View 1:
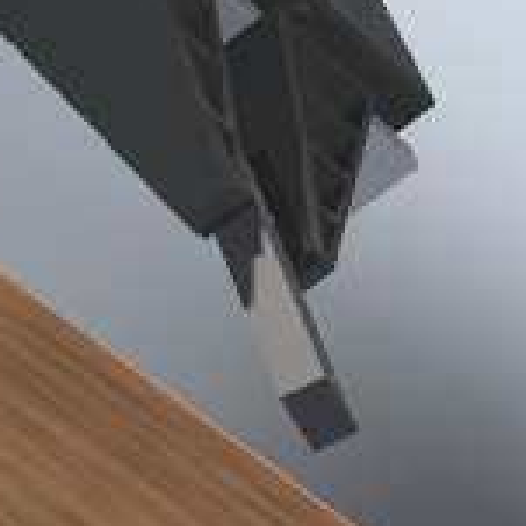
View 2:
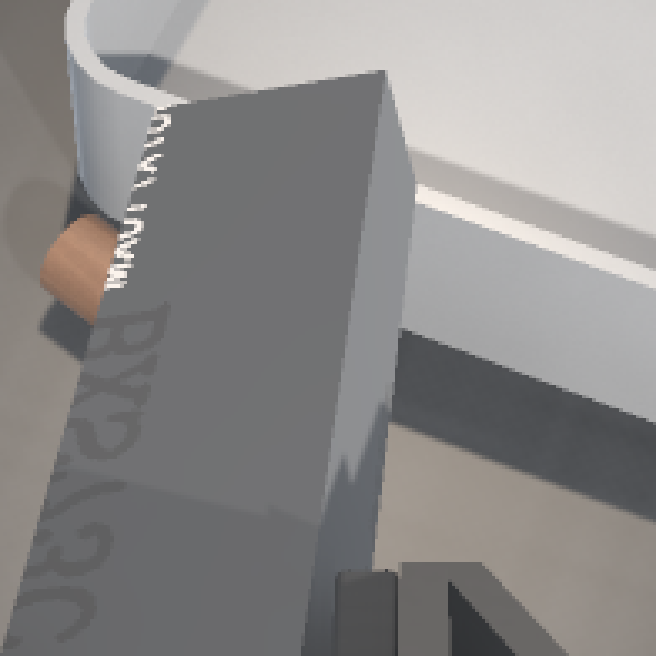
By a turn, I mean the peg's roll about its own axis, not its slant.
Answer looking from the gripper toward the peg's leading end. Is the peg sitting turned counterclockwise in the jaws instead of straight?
Yes
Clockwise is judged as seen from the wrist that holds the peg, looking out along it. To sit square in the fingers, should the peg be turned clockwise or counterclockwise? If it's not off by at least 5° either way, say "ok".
Clockwise
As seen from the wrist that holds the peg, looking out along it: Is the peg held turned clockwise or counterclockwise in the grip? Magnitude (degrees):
Counterclockwise, 13°
